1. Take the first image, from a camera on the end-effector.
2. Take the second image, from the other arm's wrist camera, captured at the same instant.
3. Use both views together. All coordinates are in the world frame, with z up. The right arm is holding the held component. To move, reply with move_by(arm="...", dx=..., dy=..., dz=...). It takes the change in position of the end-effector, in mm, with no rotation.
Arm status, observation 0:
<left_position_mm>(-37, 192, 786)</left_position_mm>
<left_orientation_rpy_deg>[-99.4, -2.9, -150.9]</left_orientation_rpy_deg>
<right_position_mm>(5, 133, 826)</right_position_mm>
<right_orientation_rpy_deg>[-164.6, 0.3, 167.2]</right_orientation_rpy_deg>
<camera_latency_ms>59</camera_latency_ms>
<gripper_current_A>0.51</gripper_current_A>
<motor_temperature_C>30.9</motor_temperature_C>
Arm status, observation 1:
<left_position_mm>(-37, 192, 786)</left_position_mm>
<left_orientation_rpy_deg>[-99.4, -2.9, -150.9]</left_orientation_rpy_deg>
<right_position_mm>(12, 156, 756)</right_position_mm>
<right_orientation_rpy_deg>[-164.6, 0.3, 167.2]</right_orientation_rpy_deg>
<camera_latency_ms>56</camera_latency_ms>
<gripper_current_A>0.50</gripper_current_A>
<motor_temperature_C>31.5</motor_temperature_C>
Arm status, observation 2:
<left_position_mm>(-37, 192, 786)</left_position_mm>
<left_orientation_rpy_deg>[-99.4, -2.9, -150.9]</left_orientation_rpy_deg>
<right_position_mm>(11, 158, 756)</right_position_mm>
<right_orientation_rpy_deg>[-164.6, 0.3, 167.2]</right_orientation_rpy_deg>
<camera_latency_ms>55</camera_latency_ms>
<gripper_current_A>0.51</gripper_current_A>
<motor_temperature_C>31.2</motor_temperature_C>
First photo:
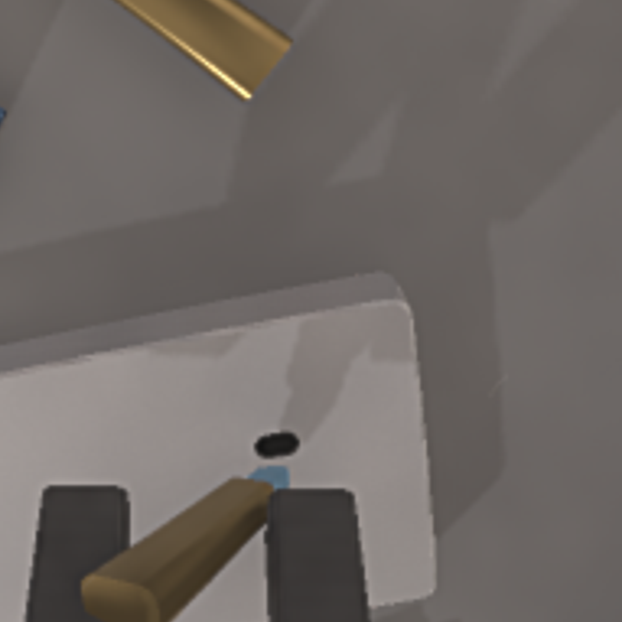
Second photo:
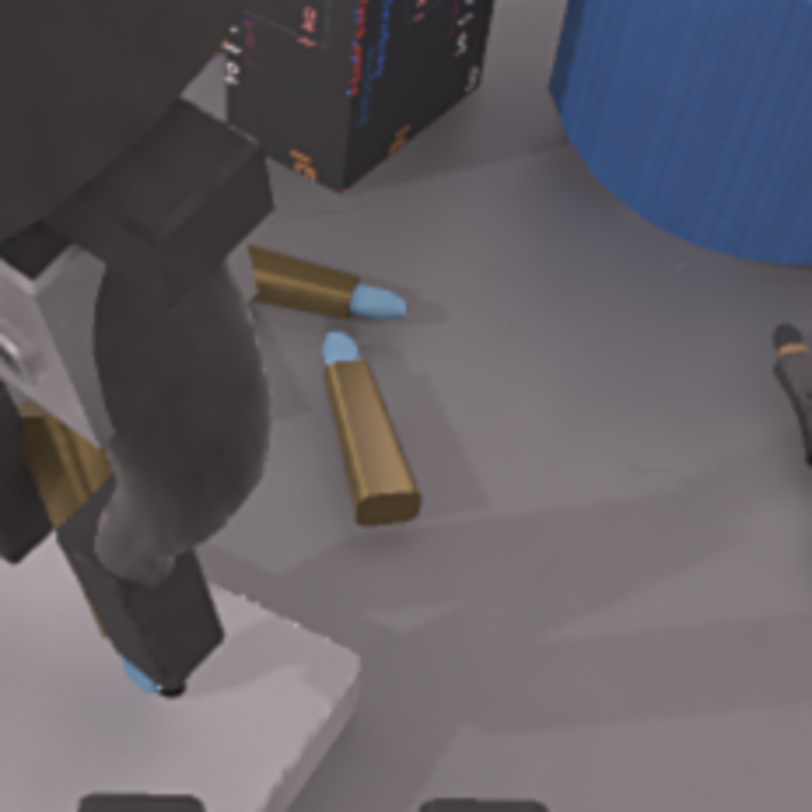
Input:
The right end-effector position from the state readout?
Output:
(11, 158, 756)
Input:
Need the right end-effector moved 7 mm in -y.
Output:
move_by(arm="right", dx=0, dy=-7, dz=0)
